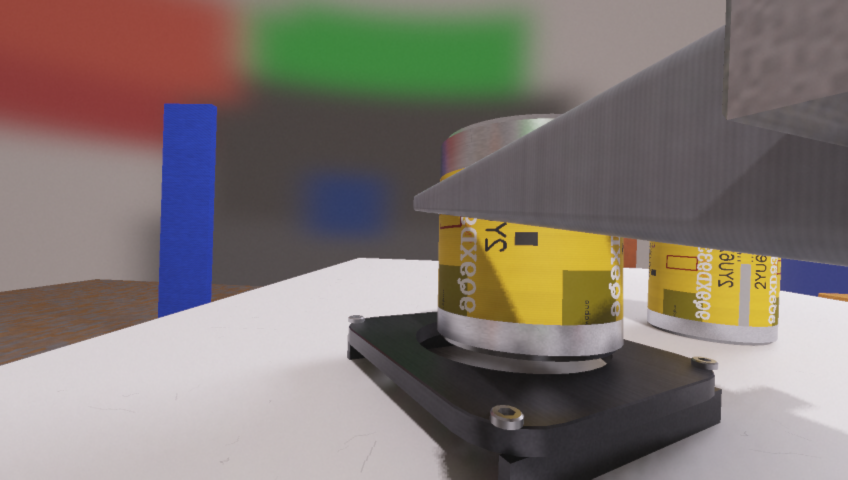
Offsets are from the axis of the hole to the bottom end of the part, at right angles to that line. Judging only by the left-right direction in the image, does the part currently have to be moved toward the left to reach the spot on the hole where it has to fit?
Yes
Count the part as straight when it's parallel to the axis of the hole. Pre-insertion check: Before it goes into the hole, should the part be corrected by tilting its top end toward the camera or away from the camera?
Its top end should be tilted 3° toward the camera.
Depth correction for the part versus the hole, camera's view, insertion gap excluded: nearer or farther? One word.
farther
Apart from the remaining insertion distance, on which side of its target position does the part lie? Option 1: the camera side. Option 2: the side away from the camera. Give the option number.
1
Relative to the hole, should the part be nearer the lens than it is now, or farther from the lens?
Farther
